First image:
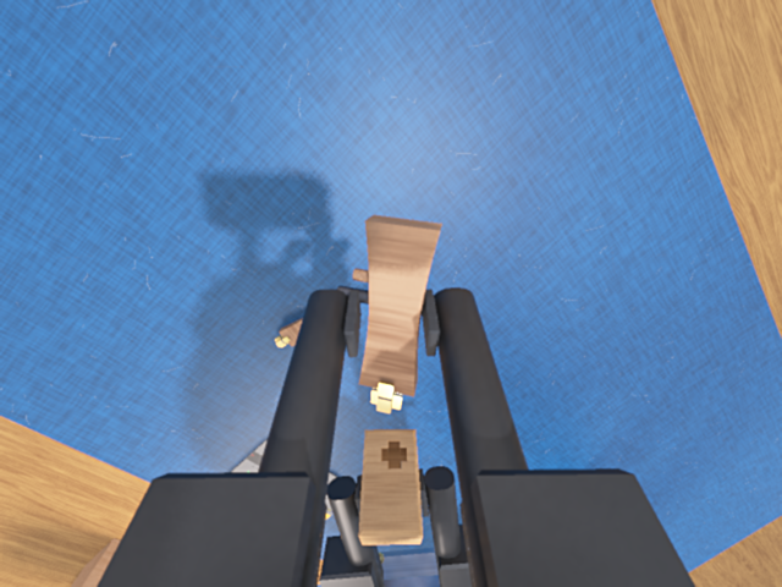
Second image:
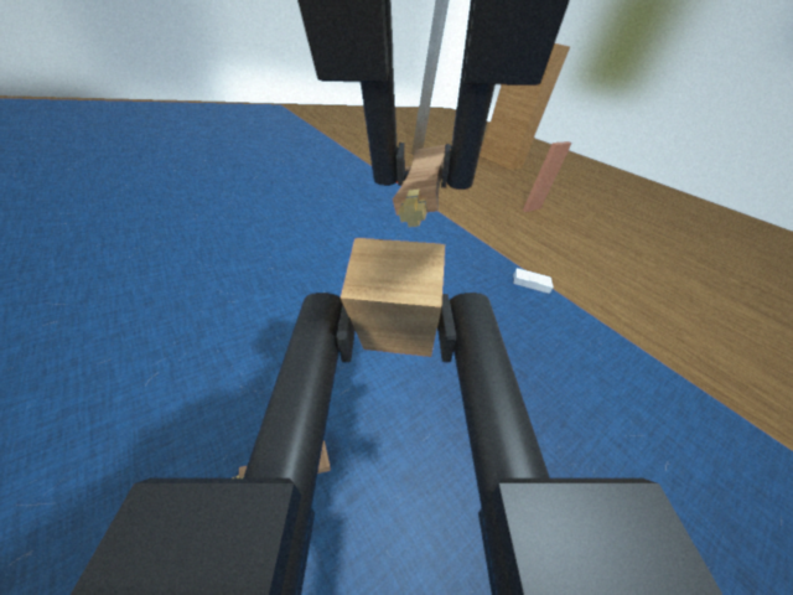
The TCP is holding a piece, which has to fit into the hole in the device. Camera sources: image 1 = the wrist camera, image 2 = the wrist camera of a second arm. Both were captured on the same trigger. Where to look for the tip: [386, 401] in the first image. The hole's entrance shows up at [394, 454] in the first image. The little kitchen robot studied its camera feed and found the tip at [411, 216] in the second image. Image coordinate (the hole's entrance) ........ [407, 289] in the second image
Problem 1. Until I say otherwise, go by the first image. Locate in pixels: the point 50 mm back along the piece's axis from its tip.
[403, 238]
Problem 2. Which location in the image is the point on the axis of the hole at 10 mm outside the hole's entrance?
[394, 442]
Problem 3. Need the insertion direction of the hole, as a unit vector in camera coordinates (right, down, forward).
[0.01, 0.75, 0.67]
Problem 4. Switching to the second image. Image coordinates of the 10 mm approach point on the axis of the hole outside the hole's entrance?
[410, 260]
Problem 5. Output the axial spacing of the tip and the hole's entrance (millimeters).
31 mm
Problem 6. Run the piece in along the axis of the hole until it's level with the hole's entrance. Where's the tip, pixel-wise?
[400, 295]
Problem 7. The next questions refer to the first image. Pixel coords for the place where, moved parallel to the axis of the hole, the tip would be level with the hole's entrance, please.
[388, 443]
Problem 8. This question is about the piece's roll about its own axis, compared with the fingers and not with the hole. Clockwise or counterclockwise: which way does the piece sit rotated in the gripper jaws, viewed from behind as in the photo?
Clockwise
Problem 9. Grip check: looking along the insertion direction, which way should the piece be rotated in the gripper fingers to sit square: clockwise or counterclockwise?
Counterclockwise
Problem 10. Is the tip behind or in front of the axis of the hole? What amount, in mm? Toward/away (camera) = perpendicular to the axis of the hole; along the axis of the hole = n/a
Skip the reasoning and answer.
behind, 4 mm
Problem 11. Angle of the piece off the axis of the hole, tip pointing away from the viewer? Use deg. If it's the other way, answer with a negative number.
-15
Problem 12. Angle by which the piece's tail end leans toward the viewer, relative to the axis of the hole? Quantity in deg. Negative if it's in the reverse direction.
-15
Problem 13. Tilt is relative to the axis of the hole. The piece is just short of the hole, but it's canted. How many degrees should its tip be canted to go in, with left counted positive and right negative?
-5°
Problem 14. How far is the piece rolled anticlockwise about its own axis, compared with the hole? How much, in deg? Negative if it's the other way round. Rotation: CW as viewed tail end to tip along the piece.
-14
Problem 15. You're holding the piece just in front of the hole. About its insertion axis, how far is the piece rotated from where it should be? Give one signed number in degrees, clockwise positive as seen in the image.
+14°
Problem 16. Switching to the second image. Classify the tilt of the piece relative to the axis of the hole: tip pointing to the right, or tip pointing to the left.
left
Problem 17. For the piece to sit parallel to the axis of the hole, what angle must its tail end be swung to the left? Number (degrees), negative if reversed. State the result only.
+6
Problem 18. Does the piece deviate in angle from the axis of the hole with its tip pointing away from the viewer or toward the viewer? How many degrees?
toward, 14°
